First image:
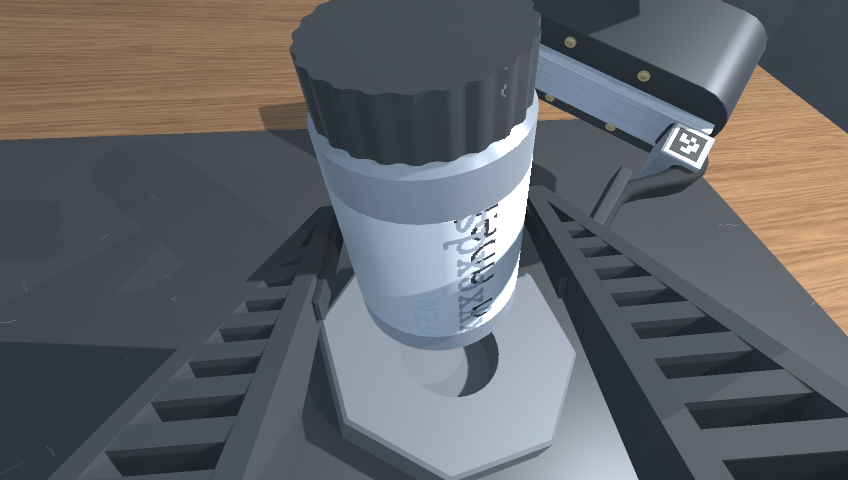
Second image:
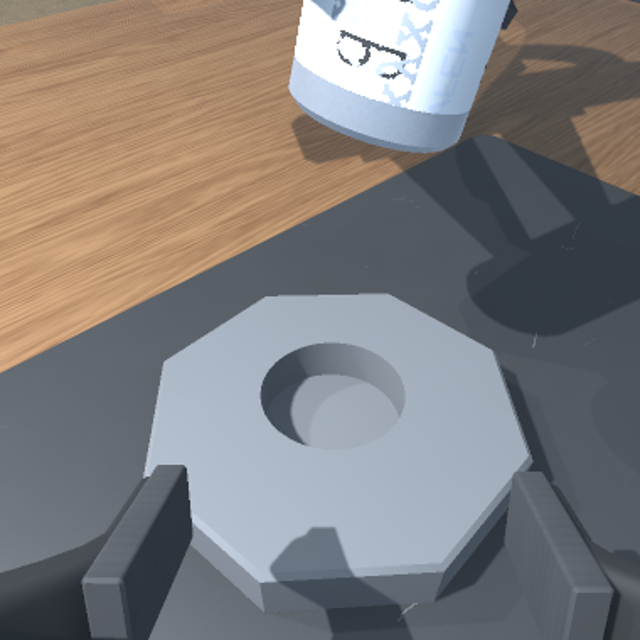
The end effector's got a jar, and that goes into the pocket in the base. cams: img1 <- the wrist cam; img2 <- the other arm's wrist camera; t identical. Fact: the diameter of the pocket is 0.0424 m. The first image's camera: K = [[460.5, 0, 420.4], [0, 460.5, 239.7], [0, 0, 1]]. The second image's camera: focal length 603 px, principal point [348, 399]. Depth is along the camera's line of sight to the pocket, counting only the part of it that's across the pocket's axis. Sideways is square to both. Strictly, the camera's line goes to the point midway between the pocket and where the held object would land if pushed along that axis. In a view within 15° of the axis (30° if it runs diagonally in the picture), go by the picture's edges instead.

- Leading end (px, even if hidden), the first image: [438, 285]
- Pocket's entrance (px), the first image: [449, 347]
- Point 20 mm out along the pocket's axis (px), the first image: [460, 323]
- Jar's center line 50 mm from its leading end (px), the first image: [424, 137]
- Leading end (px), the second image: [373, 118]
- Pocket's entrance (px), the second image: [333, 391]
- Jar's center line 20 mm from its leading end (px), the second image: [399, 22]
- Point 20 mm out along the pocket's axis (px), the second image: [334, 341]
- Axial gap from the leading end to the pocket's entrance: 68.9 mm
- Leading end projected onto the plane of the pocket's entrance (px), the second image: [358, 336]
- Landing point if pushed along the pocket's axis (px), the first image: [404, 383]
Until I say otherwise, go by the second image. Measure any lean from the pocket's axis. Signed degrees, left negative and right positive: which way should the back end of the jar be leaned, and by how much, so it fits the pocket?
-12°
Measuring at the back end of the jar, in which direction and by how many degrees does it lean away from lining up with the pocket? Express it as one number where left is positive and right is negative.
-12°
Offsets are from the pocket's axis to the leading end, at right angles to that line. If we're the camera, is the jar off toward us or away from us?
away from us
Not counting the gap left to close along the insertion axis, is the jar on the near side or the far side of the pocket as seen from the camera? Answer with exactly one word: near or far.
far
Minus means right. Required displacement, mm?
7.1 mm
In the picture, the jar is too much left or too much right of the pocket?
Too much right
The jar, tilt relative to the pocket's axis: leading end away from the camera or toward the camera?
Toward
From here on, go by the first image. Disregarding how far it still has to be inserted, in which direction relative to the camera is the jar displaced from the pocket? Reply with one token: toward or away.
toward
